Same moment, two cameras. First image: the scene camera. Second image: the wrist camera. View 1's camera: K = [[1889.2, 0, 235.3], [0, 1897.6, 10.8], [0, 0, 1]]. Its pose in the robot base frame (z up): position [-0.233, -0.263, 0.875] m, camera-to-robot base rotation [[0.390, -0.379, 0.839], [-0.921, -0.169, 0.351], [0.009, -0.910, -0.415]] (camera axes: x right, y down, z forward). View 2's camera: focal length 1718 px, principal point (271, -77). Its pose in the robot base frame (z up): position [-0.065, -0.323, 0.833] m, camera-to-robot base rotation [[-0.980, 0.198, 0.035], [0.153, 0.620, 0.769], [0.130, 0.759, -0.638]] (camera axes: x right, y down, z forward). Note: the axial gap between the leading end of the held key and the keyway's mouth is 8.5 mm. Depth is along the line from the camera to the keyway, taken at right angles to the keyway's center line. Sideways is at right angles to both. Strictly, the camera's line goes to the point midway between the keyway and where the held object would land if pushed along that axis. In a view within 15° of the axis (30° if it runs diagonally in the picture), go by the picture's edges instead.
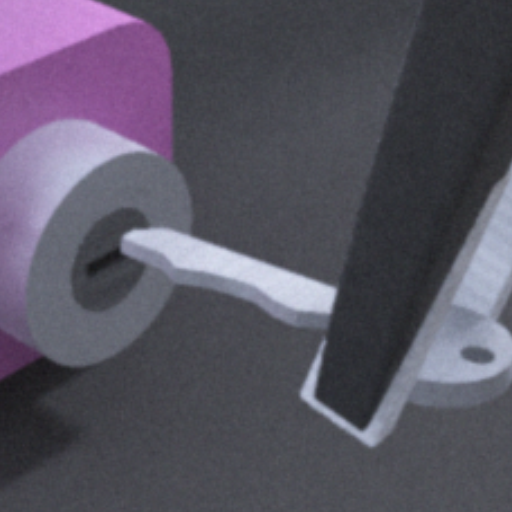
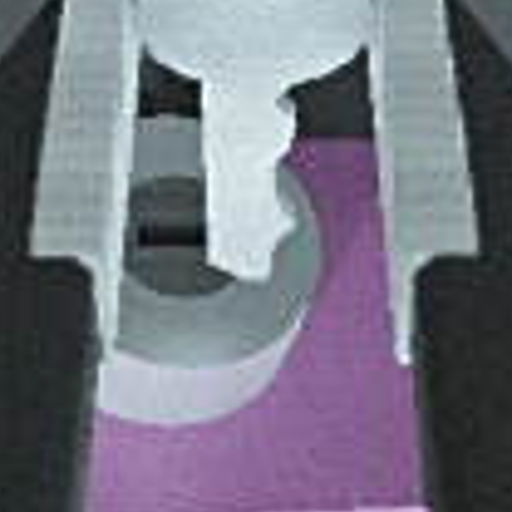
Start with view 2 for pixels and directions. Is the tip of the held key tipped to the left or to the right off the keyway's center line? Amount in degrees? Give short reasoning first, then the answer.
Tip at (254, 267)
30 mm back along its center line: (254, 90)
If it were straight, that would be at (320, 90)
The difference has a component of 63.3 px to the left
At about 11.77 px/mm, that's 63.3 / 11.77 = 5.4 mm
Its rear end leans asin(5.4 / 30) = 10° that way, so its tip points to the right
Final answer: right, 10°

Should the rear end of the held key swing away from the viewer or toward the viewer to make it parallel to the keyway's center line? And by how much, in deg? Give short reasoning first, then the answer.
Tip at (254, 267)
30 mm back along its center line: (254, 90)
If it were straight, that would be at (320, 90)
The difference has a component of 17.7 px toward the viewer
At about 9.35 px/mm, that's 17.7 / 9.35 = 1.9 mm
Its rear end leans asin(1.9 / 30) = 4° that way, so its tip points away from the viewer
Final answer: away, 4°

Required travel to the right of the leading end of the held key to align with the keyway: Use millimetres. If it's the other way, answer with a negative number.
-8.1

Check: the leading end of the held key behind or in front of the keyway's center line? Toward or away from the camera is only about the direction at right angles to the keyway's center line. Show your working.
View 2: tip at (254, 267), keyway at (180, 235)
View 1: tip at (127, 241), keyway at (111, 259)
Let g be the gap along the axis, d the offset away from view 2's camera, and s the offset to the right in view 2
s ≈ 8.1 mm
In view 2 it looks -0.9 mm out along the axis: 0.53 g + 0.85 d - 0.04 s = -0.9
In view 1 it looks 0.6 mm out along the axis: 0.78 g + 0.21 d - 0.59 s = 0.6
Solving: g = 8.5 mm, d = -6.0 mm
Final answer: in front

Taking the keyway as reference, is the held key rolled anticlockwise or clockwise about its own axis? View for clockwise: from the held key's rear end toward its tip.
clockwise
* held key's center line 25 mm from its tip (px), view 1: (300, 303)
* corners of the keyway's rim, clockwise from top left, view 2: (136, 225), (222, 224), (225, 245), (138, 247)
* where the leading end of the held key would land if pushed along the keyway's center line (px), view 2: (238, 309)
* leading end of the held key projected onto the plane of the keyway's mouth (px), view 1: (81, 216)

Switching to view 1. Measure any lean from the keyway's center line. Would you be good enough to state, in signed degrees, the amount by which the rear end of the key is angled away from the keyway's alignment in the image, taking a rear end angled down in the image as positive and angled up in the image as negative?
-7°

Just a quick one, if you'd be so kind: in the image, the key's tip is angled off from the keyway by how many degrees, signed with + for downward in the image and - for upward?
+7°

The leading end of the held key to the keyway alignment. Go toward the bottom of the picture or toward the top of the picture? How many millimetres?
down, 3.0 mm

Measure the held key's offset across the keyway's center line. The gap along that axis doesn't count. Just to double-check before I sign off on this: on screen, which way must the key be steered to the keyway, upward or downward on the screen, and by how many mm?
Downward, 3.0 mm
